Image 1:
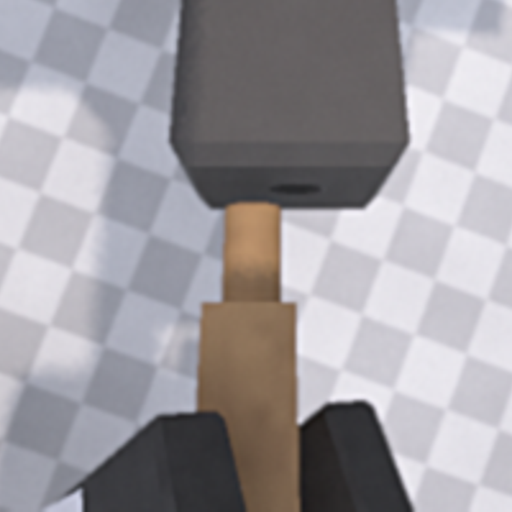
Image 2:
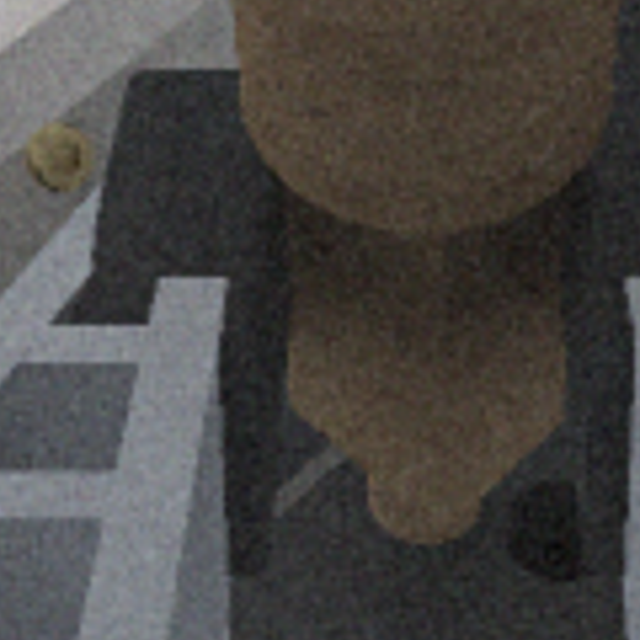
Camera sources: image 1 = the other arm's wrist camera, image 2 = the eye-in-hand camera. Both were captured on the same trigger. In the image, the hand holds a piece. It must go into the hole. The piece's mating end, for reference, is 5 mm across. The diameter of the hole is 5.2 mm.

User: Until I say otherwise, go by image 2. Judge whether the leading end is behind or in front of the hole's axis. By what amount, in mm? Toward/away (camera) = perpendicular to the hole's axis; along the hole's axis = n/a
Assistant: 0.0 mm

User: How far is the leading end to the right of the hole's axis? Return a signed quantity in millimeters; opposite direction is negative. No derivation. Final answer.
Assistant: -6.2
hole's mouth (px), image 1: [296, 189]
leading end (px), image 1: [253, 208]
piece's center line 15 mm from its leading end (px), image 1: [248, 420]
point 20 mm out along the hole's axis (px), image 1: [299, 455]
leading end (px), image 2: [425, 497]
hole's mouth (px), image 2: [561, 529]
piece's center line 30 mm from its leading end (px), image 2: [425, 90]
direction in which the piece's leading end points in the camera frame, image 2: [0.00, 0.55, 0.84]
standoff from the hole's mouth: 2.4 mm
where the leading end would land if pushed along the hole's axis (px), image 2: [425, 522]
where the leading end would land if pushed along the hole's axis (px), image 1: [253, 179]

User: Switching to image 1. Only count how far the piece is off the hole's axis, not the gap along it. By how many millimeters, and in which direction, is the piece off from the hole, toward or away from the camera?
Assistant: 4.7 mm toward the camera

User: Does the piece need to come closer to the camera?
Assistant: No.
